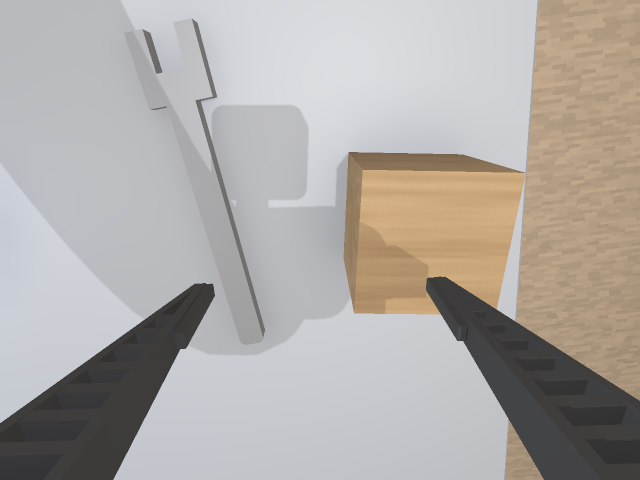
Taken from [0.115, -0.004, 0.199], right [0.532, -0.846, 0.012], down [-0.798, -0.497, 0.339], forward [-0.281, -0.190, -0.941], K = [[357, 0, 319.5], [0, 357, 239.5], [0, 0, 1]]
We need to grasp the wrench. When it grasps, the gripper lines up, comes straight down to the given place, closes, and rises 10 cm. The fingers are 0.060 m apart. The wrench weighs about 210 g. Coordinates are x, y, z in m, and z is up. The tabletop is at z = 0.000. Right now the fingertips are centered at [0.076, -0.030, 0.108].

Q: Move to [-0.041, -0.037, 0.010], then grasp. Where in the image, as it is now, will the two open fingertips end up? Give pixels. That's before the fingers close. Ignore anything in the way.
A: [183, 361] and [277, 359]

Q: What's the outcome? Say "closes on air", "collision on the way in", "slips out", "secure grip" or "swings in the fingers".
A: closes on air

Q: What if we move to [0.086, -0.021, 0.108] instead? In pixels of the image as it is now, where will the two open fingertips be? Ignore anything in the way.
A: [201, 247] and [422, 241]

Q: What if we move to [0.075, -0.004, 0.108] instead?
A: [125, 247] and [346, 241]

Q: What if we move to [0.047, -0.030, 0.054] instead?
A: [216, 283] and [350, 279]

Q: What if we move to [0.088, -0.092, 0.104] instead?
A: [410, 347] and [598, 342]
